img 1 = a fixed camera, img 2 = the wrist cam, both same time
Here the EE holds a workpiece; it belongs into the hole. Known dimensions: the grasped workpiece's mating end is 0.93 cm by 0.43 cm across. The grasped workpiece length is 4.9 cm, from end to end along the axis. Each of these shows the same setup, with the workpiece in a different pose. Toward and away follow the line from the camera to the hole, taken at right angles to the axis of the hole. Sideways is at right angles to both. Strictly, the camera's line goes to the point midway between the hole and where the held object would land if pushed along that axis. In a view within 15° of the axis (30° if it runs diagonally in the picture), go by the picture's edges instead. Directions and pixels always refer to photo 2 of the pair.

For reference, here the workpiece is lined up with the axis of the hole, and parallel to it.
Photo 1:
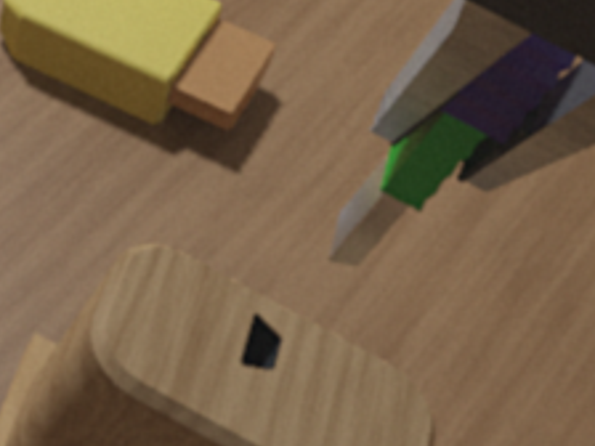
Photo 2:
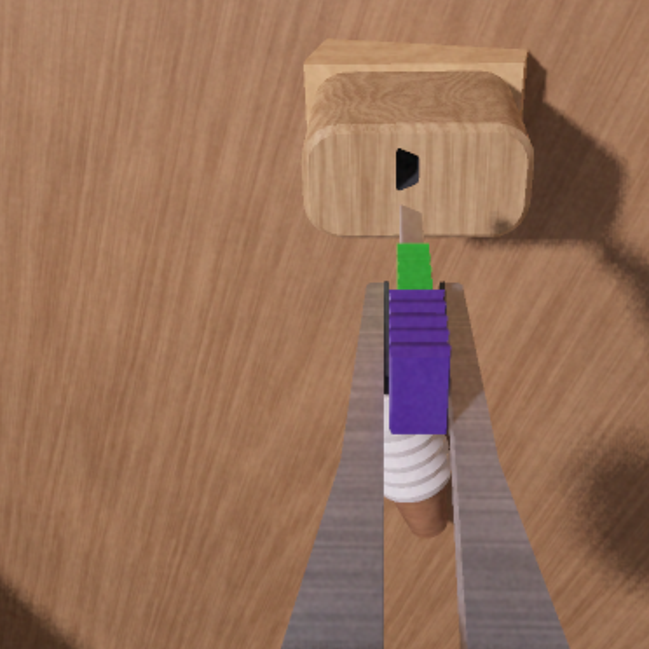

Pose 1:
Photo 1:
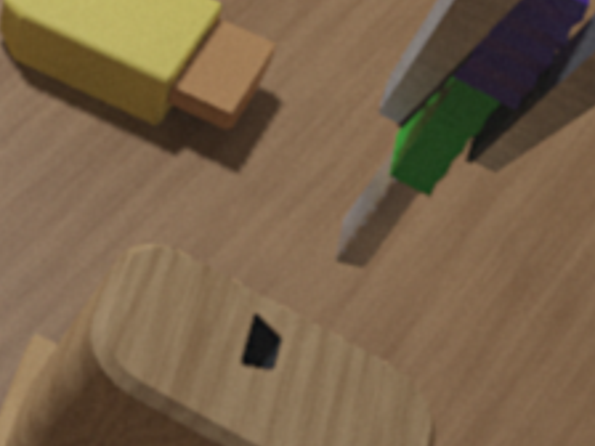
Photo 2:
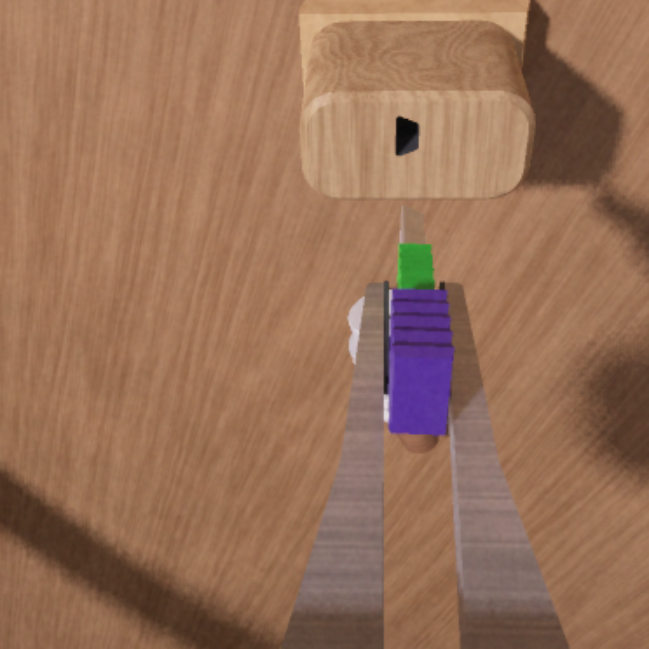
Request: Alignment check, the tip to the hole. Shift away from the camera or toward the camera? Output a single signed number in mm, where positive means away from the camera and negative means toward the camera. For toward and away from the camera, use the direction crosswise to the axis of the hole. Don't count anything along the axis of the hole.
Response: -2.7

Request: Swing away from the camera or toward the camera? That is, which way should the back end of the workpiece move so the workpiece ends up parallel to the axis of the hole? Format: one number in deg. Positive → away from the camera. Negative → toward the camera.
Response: 9

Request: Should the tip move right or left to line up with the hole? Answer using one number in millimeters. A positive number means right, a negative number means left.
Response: 0.2
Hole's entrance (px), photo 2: (407,136)
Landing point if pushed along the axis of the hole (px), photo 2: (407,147)
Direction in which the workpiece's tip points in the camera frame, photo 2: [0.03, -0.50, 0.87]

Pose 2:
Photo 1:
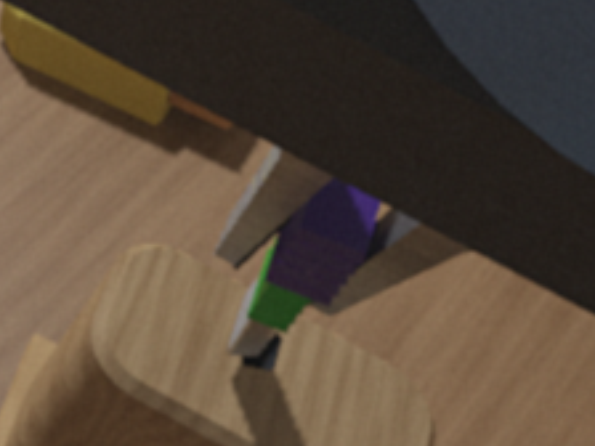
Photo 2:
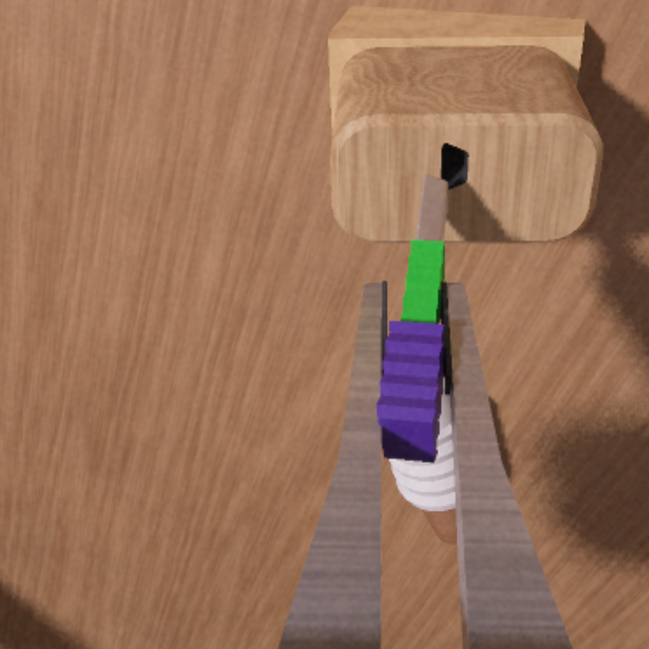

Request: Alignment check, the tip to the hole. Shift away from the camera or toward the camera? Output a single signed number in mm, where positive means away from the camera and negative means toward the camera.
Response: -2.1

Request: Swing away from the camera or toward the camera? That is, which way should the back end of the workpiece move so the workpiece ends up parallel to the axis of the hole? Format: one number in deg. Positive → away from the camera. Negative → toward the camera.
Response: -18

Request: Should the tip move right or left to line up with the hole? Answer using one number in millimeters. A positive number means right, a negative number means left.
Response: 3.8
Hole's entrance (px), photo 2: (454,167)
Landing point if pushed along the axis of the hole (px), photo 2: (435,179)
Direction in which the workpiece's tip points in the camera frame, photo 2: [0.15, -0.78, 0.61]

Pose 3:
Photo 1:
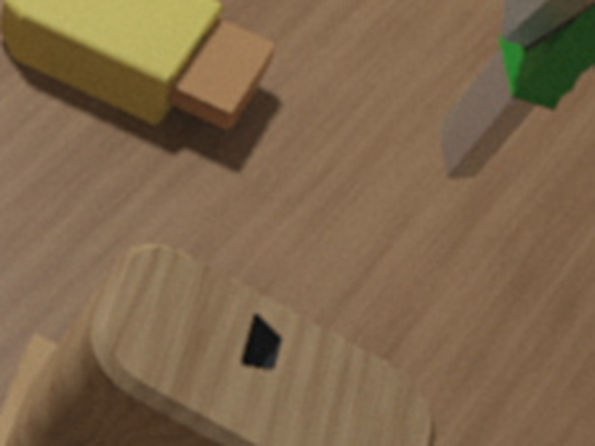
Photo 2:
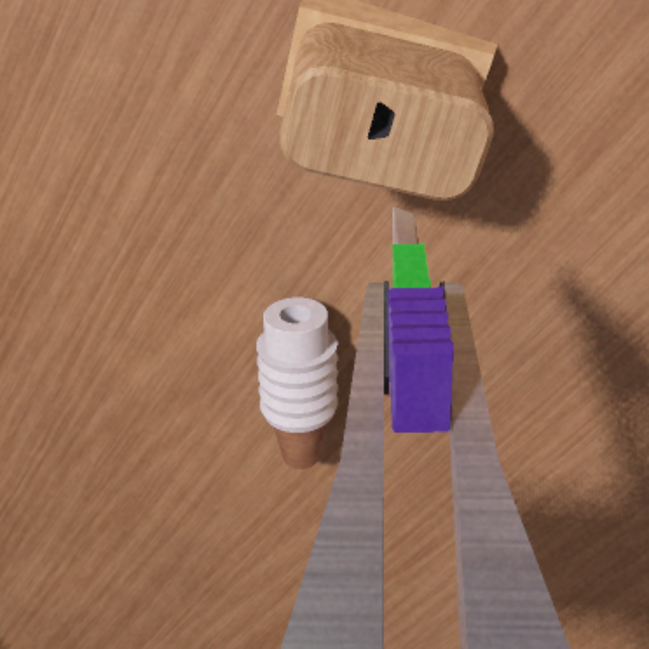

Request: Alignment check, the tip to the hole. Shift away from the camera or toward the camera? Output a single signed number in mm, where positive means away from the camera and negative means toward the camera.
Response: -1.4

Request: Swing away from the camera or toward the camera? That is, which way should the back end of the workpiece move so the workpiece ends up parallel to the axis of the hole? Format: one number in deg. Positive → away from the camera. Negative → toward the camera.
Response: 2

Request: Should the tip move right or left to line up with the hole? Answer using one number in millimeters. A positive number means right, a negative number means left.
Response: -3.0
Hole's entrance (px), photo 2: (382,122)
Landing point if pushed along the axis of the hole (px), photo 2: (394,127)
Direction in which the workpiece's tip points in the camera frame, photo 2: [0.00, -0.48, 0.88]

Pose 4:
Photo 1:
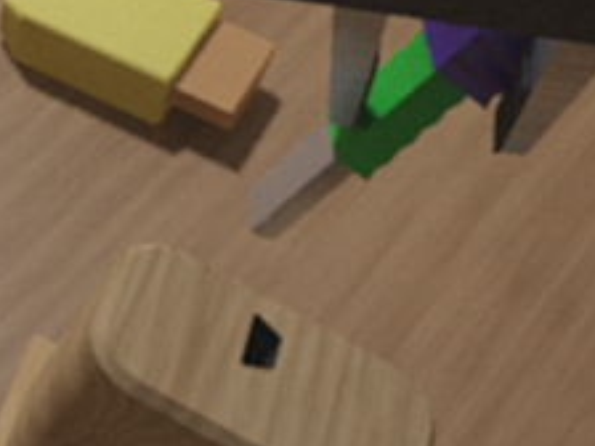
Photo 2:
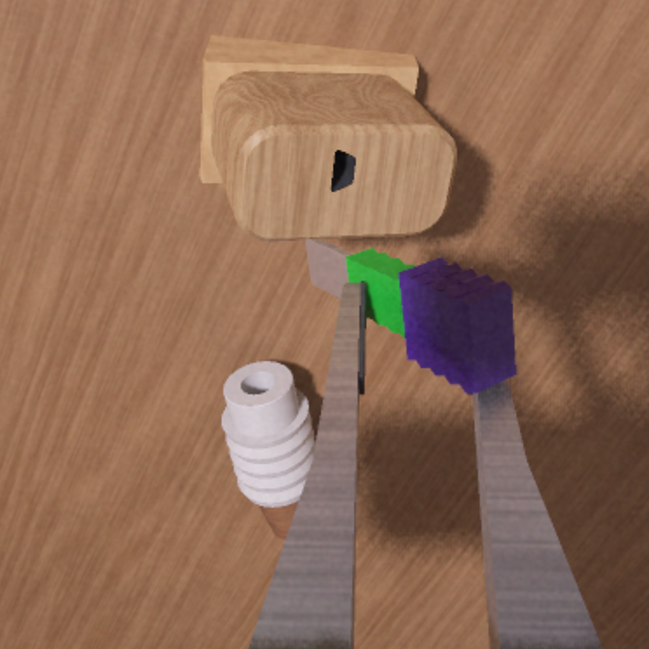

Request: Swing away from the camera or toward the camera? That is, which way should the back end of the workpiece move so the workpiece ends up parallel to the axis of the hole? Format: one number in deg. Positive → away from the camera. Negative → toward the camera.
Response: 5

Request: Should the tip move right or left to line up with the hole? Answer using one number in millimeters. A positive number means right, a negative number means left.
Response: 13.3
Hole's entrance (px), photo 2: (343,171)
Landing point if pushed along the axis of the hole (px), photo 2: (286,194)
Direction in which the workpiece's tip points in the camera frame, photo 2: [-0.54, -0.22, 0.81]

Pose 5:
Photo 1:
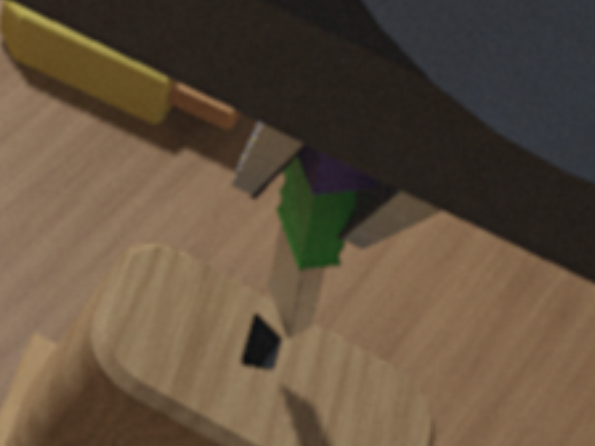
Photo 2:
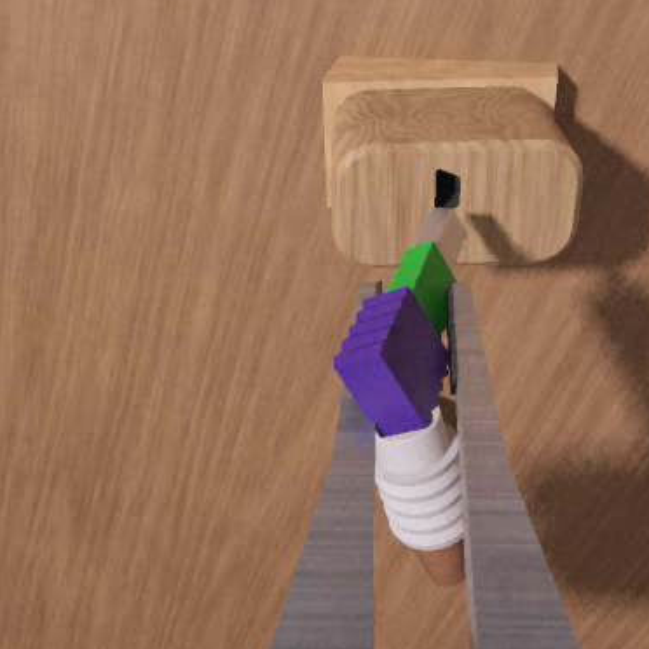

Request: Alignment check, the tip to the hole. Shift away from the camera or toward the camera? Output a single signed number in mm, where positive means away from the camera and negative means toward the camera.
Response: -1.5

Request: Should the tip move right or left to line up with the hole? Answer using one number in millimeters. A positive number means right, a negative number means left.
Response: 1.0
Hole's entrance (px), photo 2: (447,192)
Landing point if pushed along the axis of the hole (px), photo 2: (444,199)
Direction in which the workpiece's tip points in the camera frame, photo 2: [0.30, -0.51, 0.81]
